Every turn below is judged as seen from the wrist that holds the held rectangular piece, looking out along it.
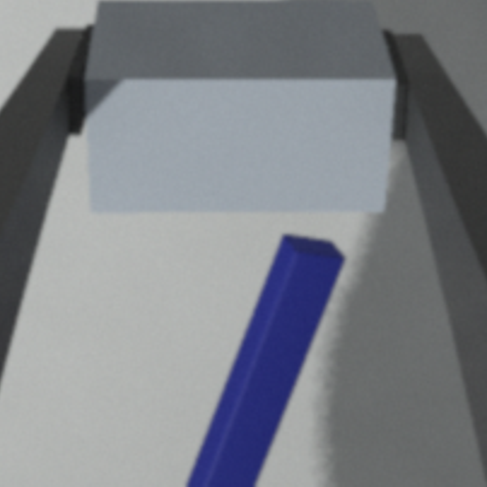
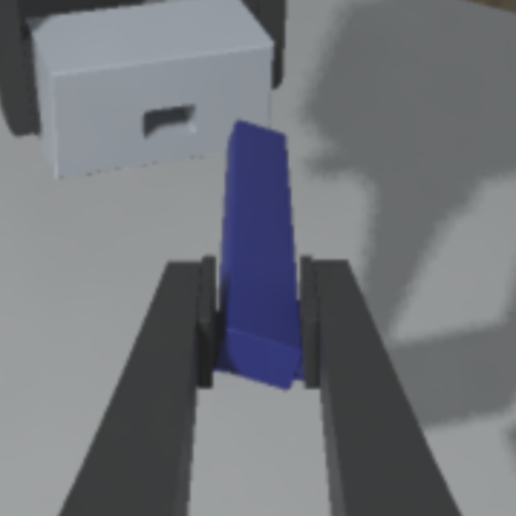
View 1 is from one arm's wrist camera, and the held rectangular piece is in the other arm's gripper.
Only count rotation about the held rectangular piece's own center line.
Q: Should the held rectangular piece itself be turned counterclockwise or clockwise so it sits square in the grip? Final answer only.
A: Counterclockwise

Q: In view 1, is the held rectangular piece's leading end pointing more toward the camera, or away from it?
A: Toward
